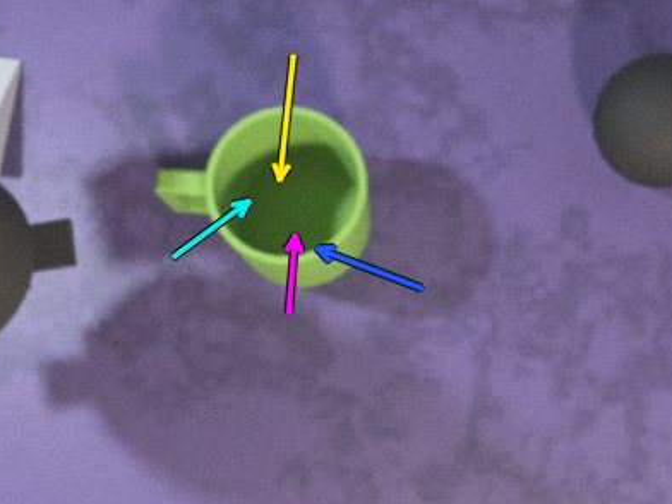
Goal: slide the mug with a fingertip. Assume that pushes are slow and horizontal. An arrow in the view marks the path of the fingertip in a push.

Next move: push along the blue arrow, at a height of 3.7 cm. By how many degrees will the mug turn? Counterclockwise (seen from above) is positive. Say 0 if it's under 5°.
-26

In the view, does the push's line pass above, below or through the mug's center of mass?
Below it

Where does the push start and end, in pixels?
From (421, 287) to (318, 248)
